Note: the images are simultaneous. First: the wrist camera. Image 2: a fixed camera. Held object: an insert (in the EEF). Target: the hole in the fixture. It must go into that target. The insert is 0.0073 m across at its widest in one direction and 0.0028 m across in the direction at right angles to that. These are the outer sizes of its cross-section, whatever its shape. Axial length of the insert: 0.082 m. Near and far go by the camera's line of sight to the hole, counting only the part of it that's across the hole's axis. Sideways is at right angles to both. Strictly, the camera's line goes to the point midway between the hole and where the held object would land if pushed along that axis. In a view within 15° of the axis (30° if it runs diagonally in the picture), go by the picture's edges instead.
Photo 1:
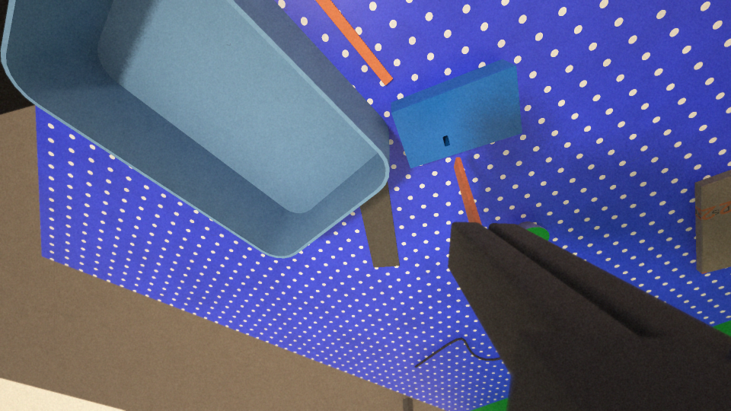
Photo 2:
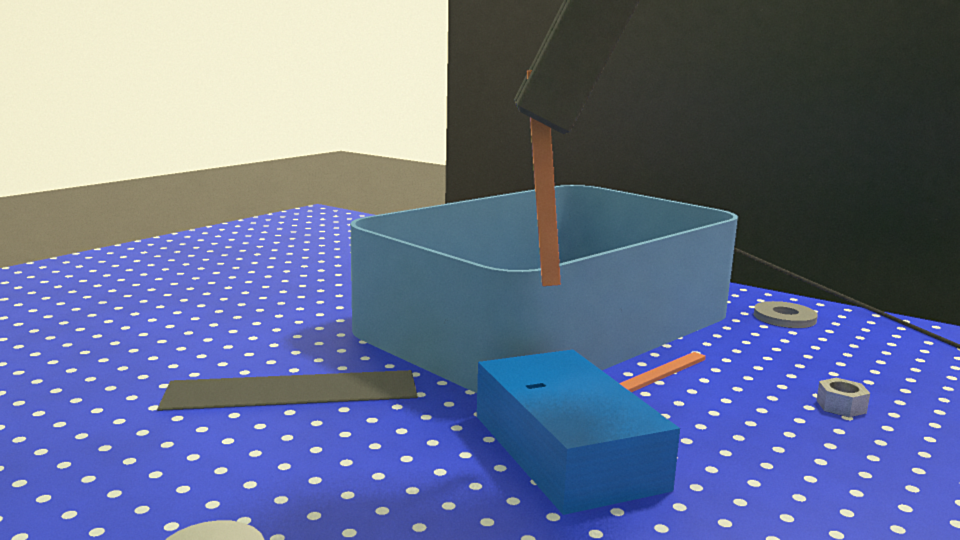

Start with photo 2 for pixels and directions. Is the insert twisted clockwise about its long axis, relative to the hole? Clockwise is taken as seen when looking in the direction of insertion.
Yes

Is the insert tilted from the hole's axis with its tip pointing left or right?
Right

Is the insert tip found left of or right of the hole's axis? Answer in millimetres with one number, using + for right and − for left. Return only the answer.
+4.0

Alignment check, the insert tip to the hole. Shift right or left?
Left

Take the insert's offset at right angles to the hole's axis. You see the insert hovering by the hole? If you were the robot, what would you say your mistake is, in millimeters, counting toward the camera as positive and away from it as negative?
-2.0 mm
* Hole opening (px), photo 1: (446, 141)
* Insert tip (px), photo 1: (456, 162)
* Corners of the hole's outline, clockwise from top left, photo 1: (442, 136), (447, 135), (450, 145), (445, 146)
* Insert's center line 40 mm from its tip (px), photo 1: (470, 207)
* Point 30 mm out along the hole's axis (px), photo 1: (454, 159)
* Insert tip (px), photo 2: (551, 285)
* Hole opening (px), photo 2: (535, 385)
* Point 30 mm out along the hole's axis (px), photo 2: (539, 316)
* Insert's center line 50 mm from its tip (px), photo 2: (542, 158)
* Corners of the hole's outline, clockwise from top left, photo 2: (524, 385), (543, 382), (547, 386), (528, 389)
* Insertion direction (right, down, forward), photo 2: [-0.03, 0.96, 0.28]
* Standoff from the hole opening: 42.5 mm
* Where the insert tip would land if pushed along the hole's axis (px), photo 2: (545, 384)
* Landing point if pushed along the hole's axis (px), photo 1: (445, 135)

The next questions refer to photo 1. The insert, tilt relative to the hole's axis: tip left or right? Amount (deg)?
Right, 4 deg
